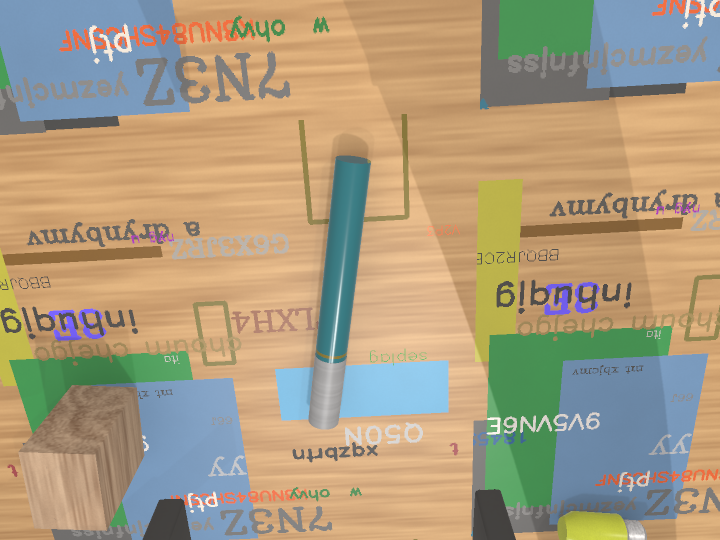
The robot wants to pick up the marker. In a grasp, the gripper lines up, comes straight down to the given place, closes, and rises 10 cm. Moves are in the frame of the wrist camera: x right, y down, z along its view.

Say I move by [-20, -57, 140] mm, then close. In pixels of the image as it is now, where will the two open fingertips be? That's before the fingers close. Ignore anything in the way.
[232, 283] and [376, 278]

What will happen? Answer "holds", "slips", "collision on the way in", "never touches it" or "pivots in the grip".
holds

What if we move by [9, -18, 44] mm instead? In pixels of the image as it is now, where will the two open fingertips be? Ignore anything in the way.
[259, 412] and [475, 405]

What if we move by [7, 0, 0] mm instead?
[218, 526] and [499, 518]

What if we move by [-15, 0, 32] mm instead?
[170, 480] and [401, 473]

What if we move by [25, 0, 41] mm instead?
[305, 470] and [525, 464]
